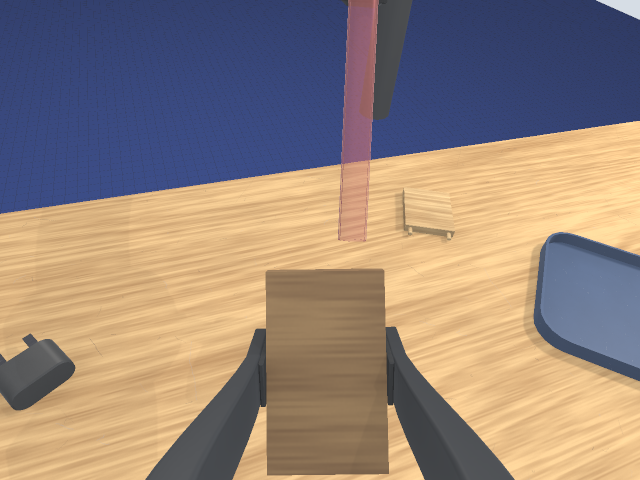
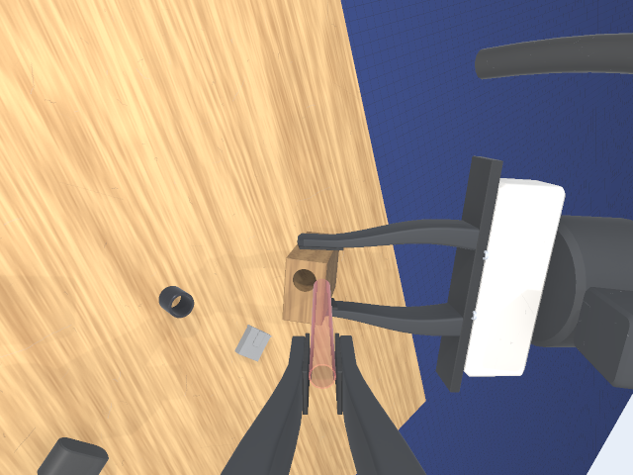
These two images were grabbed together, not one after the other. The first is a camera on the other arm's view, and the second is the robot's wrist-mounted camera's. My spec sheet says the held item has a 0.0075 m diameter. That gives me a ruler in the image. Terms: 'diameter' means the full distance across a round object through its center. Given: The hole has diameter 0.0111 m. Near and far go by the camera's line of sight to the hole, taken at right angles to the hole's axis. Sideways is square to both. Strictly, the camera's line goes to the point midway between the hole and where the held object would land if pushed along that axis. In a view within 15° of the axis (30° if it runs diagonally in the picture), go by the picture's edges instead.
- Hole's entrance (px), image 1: (346, 268)
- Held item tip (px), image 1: (351, 240)
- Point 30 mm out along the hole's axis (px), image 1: (344, 164)
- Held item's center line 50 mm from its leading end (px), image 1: (361, 43)
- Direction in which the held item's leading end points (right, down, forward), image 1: [-0.04, 0.99, 0.09]
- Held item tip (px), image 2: (321, 286)
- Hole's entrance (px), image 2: (304, 280)
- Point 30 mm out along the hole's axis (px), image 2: (289, 306)
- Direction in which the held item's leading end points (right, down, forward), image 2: [0.01, -0.22, 0.98]
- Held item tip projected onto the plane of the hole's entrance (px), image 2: (324, 280)
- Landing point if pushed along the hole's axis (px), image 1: (352, 268)

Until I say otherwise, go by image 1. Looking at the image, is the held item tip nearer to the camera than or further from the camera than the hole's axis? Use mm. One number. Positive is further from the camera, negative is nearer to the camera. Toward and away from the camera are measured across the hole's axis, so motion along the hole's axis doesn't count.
-9.2

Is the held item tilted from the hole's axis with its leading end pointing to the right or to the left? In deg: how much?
Left, 4 degrees

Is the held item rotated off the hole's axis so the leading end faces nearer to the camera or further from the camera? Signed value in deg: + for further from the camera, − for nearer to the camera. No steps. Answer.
9
